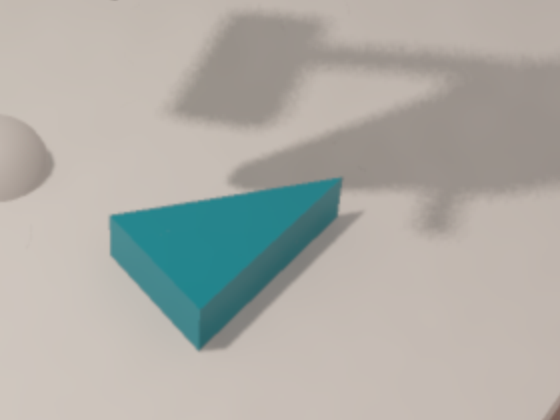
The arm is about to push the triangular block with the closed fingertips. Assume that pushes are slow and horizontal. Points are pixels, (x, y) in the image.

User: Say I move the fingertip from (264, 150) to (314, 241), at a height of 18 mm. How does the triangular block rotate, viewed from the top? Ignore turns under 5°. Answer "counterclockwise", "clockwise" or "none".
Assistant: clockwise

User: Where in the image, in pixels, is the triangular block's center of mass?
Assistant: (219, 251)

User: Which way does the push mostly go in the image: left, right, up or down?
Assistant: down
